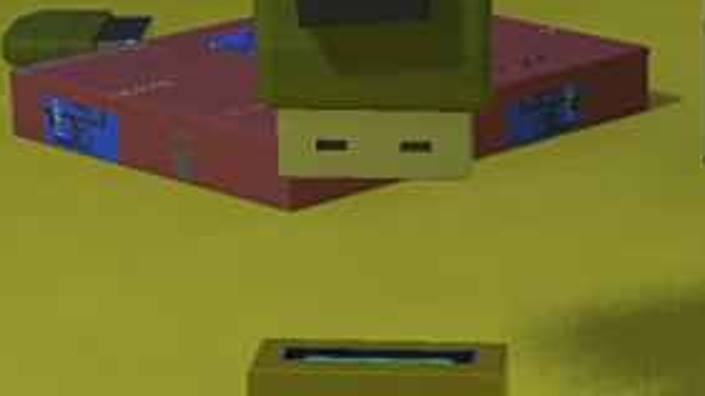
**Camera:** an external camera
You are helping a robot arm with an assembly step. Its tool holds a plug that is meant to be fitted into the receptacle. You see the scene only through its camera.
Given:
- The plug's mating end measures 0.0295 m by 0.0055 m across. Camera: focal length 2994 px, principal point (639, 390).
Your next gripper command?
It's lined up and straight, so slide it straight in.

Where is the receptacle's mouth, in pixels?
(379, 355)

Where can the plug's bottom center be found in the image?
(376, 174)

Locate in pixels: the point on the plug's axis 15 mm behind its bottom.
(374, 79)

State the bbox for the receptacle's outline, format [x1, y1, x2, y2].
[282, 347, 475, 363]

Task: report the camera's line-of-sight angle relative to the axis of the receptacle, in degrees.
71

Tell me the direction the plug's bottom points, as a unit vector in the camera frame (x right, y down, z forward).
[-0.01, 0.94, 0.34]

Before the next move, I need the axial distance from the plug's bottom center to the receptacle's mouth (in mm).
29.8

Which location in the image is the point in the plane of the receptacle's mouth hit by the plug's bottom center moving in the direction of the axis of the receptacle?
(380, 355)

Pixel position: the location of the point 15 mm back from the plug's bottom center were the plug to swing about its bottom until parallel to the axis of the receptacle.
(374, 79)
